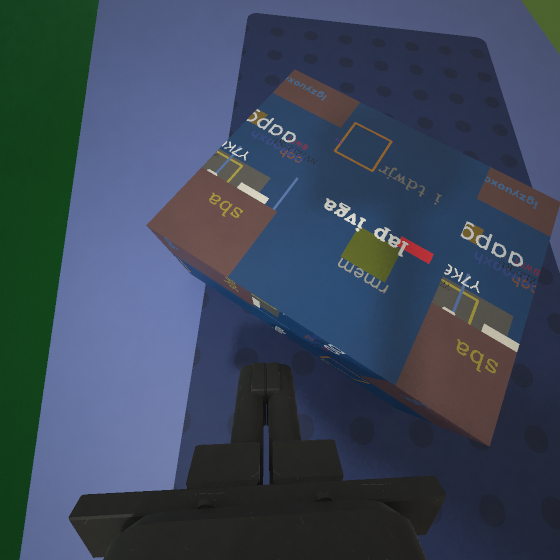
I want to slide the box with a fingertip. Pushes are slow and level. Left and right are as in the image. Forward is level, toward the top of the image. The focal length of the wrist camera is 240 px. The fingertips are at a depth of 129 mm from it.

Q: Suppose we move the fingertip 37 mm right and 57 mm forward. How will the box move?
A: It slides along with almost no turn.

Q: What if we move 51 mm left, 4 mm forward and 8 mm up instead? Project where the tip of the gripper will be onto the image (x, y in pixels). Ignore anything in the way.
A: (163, 372)

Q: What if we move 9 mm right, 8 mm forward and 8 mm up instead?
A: (283, 364)
